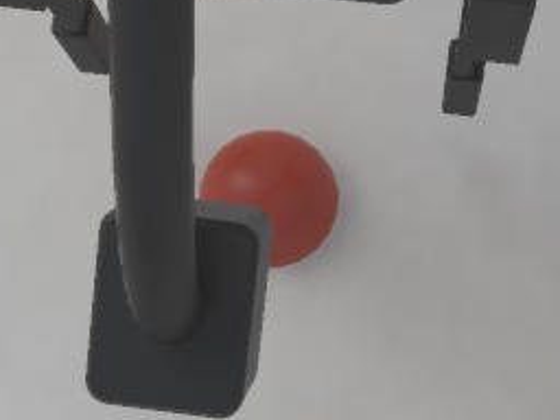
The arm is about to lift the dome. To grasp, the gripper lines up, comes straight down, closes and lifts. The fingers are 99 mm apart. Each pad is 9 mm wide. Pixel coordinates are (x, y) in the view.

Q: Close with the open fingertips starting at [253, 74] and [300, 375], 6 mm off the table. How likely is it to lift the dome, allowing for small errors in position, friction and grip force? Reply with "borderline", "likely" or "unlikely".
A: likely
